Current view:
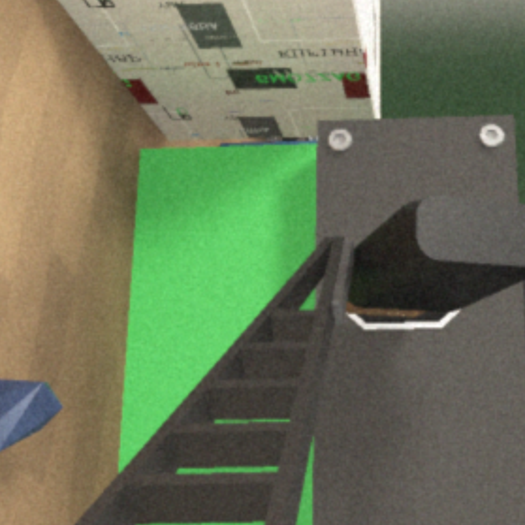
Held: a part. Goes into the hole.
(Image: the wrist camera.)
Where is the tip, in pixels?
[379, 297]

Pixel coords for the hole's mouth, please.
[402, 304]

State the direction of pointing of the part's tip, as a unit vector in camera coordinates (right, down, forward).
[-0.35, 0.24, 0.91]

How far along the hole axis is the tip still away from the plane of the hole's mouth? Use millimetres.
Can't tell exactly from nearly end-on: about 0 to 15 mm. A look from the side would help.

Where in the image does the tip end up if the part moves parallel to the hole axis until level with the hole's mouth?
[382, 308]

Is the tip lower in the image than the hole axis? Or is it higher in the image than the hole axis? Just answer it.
Lower

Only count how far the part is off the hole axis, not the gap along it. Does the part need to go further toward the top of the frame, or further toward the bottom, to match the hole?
Further toward the top

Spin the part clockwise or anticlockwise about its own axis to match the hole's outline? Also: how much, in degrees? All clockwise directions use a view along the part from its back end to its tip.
0°

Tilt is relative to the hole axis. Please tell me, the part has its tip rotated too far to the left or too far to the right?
Too far to the left.

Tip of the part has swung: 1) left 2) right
1

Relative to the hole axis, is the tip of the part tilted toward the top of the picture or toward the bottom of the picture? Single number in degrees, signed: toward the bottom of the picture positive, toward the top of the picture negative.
0

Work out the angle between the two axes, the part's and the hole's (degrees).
21°
